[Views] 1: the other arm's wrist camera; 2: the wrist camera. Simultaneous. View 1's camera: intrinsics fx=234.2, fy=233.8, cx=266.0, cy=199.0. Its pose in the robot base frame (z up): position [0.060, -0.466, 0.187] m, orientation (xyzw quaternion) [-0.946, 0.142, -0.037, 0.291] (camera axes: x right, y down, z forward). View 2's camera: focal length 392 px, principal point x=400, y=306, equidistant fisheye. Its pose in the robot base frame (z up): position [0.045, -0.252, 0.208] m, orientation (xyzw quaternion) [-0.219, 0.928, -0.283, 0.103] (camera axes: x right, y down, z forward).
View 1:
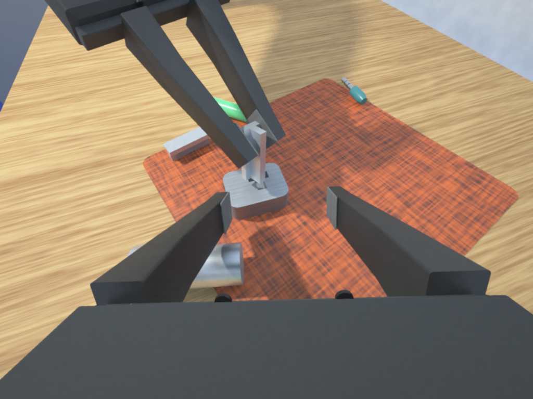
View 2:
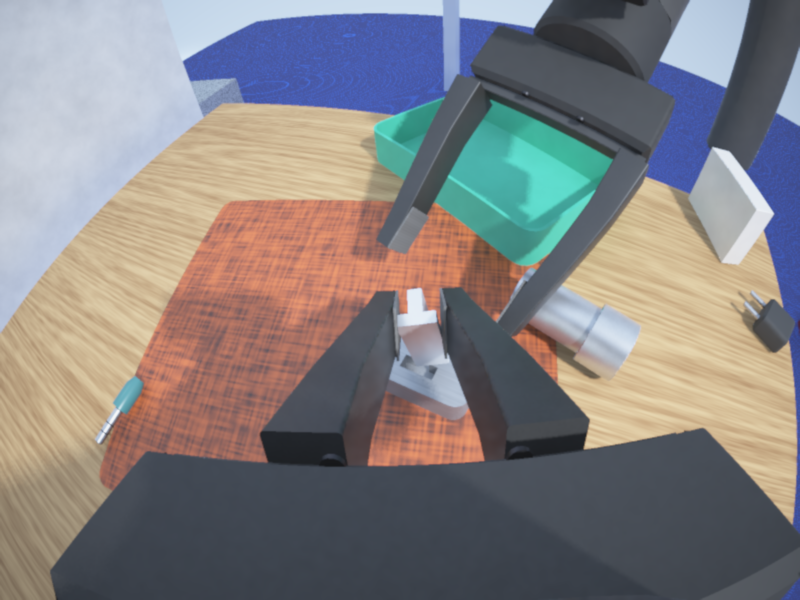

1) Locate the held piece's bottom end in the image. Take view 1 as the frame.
x=255, y=177

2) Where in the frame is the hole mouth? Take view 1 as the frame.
x=259, y=181

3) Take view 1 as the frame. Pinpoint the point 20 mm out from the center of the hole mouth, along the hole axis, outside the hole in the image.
x=258, y=166

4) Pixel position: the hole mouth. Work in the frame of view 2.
x=423, y=358

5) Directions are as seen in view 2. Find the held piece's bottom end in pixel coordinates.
x=431, y=349

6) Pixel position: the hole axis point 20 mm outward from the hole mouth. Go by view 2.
x=422, y=339

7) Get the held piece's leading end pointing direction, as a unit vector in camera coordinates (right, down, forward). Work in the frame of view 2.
[0.22, 0.48, 0.85]

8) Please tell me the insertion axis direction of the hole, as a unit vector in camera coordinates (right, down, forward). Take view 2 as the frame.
[0.07, 0.57, 0.82]

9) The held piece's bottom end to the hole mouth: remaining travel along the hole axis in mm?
9 mm

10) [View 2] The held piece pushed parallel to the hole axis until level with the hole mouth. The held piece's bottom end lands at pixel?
x=431, y=357

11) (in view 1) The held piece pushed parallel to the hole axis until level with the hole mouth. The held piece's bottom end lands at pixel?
x=256, y=184

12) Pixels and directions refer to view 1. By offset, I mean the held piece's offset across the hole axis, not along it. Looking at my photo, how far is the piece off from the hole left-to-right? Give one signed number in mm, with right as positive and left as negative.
-3 mm

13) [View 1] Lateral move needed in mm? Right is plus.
3 mm

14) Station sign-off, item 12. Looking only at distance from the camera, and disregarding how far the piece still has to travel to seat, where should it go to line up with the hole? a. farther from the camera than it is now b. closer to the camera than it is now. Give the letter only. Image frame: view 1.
a

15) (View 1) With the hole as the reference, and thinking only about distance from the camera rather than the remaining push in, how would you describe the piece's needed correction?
Further from the camera

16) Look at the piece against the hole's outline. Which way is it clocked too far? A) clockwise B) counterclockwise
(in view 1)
B

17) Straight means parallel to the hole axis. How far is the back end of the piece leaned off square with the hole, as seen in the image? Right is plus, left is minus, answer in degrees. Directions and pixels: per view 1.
3°

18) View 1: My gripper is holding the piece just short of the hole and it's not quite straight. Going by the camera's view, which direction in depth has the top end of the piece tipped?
Away from the camera

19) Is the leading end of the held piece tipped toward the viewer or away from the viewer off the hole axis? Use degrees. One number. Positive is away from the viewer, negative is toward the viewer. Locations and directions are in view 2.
6

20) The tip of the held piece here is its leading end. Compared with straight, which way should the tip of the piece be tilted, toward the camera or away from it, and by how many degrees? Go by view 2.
Toward the camera, 6°
